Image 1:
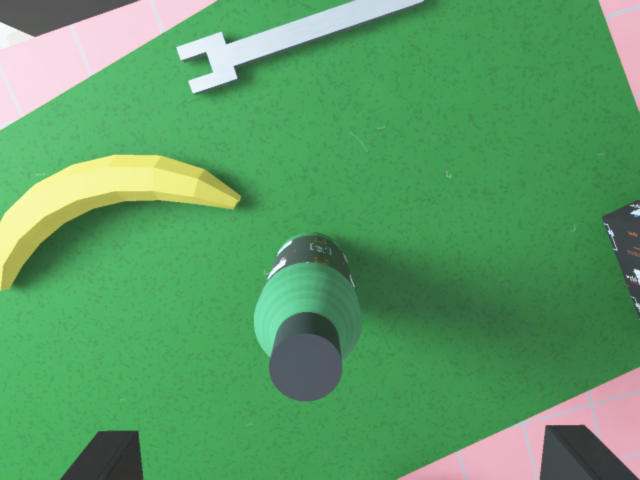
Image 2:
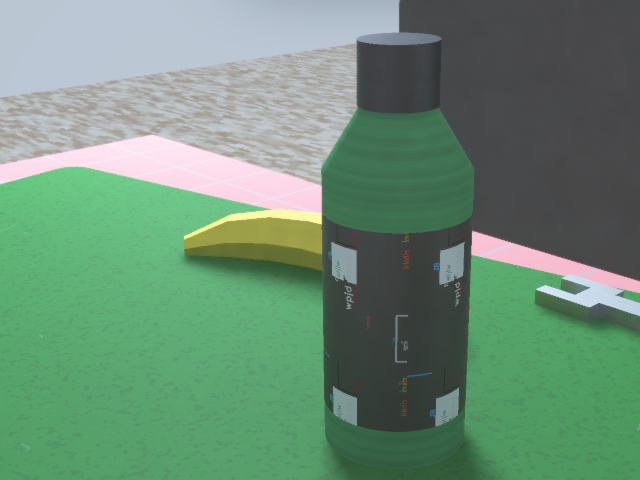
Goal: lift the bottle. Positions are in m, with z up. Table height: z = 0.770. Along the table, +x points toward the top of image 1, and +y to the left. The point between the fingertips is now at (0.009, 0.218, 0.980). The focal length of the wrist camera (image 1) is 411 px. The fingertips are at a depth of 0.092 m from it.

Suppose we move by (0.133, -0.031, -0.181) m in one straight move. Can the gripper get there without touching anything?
Yes

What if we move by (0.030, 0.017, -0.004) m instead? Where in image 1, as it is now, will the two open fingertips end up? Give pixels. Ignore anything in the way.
(63, 345) and (466, 341)

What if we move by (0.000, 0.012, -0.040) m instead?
(157, 381) and (436, 378)

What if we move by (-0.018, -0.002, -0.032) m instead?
(198, 447) and (484, 443)

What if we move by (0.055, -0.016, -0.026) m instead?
(230, 215) and (570, 212)

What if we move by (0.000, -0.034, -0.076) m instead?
(304, 334) and (523, 331)

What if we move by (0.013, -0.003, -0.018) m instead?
(179, 381) and (518, 377)

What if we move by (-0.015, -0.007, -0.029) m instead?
(213, 447) and (507, 443)
